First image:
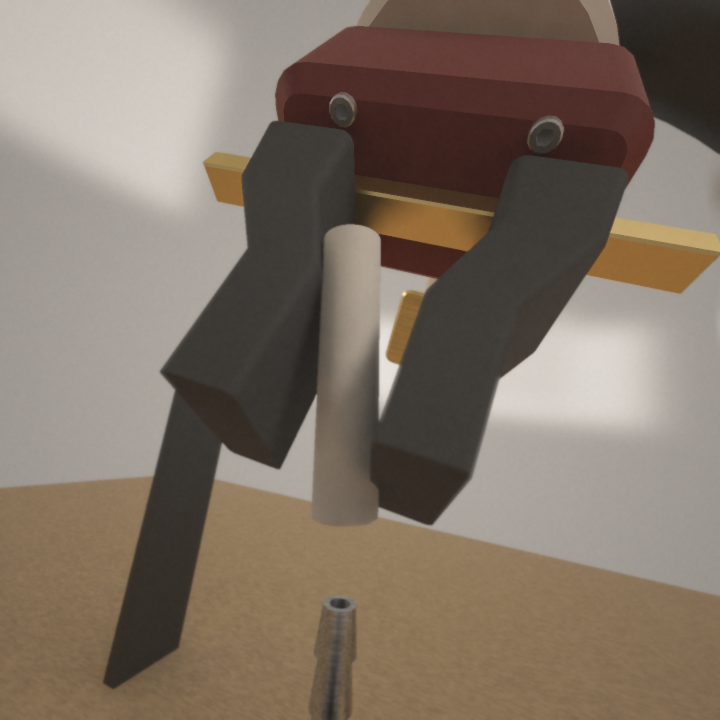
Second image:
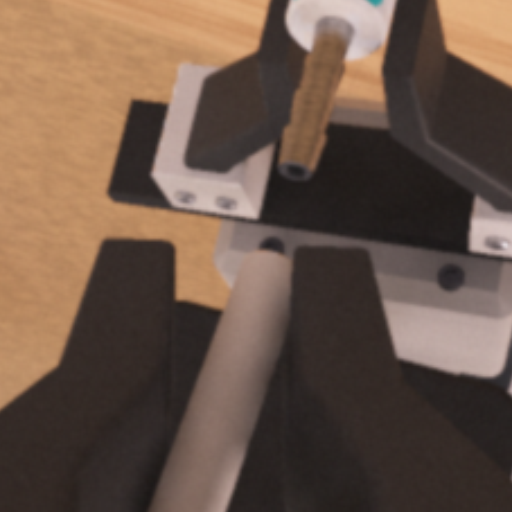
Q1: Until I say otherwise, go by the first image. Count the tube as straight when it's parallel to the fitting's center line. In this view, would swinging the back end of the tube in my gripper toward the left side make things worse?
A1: Yes
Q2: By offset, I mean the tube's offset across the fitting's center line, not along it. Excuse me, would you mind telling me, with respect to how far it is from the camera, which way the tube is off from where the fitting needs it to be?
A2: Too near the camera
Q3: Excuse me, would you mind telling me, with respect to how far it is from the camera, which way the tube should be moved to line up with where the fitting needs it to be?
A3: Farther from the camera
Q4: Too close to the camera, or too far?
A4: Too close.
